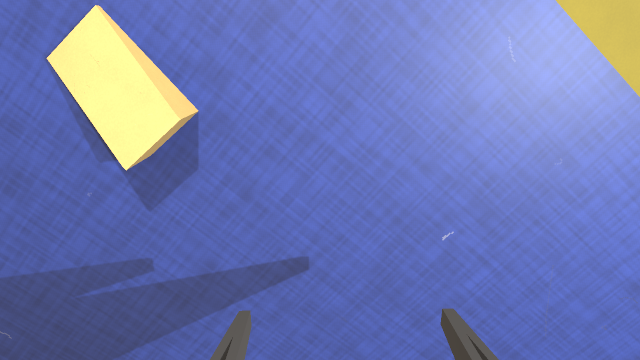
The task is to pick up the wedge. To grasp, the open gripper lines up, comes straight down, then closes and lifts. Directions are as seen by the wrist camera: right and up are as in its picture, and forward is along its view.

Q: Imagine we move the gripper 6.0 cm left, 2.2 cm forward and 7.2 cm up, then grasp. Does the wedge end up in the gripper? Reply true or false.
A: false

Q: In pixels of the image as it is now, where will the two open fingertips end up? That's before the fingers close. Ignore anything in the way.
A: (112, 120) and (275, 119)

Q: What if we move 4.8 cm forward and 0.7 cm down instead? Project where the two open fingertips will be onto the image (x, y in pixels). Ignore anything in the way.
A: (269, 295) and (408, 293)

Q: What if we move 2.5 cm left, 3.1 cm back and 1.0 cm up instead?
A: (133, 323) and (384, 320)
